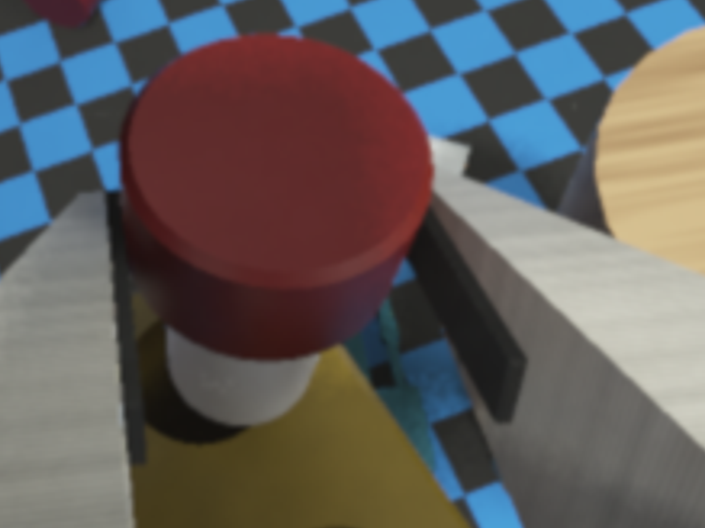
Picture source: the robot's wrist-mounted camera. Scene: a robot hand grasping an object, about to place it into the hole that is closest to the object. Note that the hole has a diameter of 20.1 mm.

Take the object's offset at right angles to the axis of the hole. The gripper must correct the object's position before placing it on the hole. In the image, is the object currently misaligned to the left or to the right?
To the right

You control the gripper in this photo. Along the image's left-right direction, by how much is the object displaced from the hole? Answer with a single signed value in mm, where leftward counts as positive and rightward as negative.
-5.1 mm

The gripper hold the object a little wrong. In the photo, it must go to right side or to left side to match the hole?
Left side

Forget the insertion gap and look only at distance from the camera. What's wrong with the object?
Too close to the camera.
